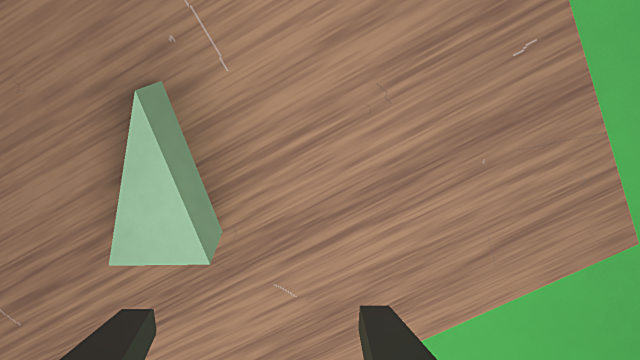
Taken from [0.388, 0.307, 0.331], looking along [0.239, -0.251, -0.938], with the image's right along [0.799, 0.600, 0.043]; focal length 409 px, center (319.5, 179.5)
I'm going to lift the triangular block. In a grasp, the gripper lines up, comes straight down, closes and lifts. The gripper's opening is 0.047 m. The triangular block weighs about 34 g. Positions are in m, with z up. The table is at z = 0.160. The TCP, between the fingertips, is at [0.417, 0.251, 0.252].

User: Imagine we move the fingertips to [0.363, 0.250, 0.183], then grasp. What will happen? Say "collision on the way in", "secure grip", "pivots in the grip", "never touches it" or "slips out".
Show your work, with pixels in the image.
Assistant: Open fingertips: [82, 120] and [215, 120]
Their height above the table: 0.023 m
Way in: clear.
The fingers overlap it by 0.005 m from their tips.
Width at the pads: 0.008 m
Once gripped, the pads press on it about 15° from head-on.
Weight: about 34 g
Center of mass: [163, 198], 0.034 m horizontally from the middle of where it's gripped
The pads can hold that.
Answer: secure grip

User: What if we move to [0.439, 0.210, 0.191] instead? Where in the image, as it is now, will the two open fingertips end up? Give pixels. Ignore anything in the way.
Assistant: [203, 311] and [319, 309]

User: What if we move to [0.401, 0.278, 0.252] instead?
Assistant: [150, 189] and [380, 188]

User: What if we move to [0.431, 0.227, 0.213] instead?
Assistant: [195, 308] and [333, 306]

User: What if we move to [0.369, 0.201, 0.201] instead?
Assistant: [9, 252] and [146, 251]
